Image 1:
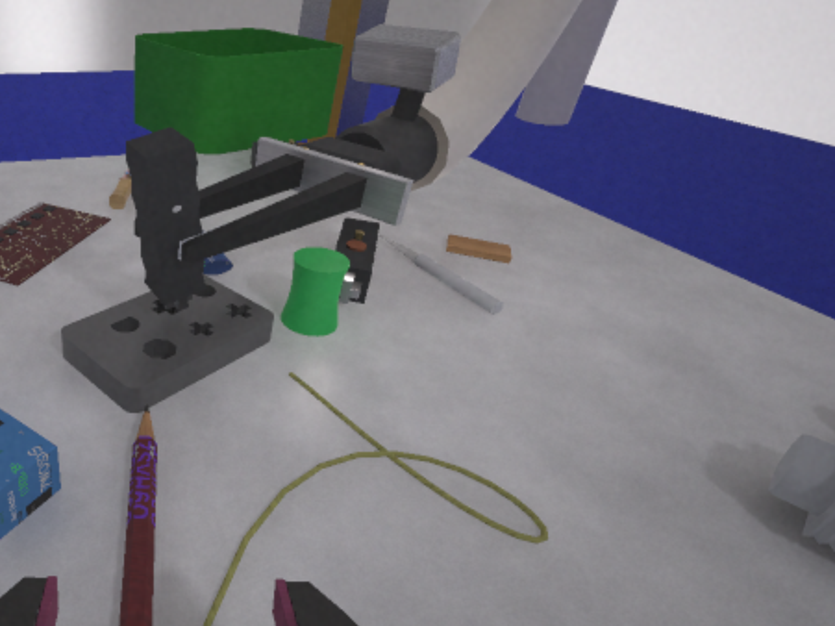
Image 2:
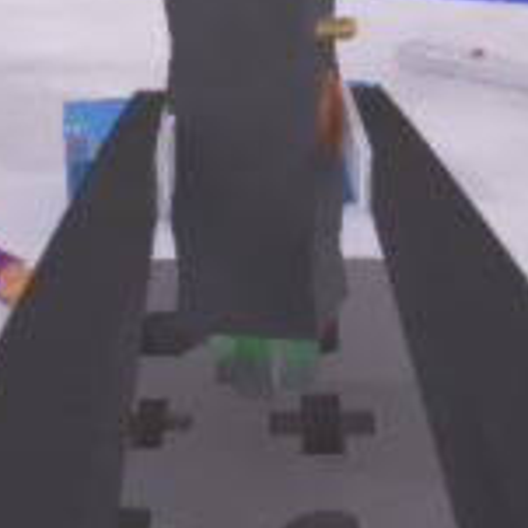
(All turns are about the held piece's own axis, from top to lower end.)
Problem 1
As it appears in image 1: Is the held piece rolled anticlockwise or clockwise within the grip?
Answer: clockwise
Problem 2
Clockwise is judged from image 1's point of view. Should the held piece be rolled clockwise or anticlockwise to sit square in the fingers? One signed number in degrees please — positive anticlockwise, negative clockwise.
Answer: +16
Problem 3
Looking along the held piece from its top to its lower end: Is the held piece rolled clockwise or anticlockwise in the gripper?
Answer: clockwise
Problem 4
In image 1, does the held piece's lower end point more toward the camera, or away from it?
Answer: away
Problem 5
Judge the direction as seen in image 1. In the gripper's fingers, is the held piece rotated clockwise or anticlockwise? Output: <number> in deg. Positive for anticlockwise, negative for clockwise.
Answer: -16
